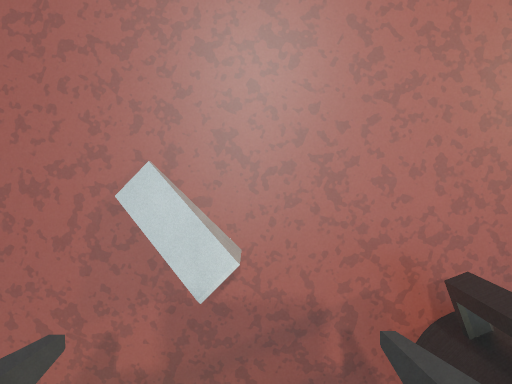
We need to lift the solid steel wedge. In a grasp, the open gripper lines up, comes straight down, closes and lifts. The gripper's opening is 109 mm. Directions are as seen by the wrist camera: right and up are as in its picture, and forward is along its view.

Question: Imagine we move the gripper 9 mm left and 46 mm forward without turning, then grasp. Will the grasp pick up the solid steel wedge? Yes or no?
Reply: No

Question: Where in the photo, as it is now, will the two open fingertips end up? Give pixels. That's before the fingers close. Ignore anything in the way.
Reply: (98, 300) and (328, 297)

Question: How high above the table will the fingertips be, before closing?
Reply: 18 mm

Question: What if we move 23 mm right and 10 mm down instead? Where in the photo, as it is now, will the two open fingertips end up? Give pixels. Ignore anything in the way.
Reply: (132, 371) and (446, 367)

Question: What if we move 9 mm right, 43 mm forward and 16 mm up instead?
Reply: (133, 267) and (367, 265)
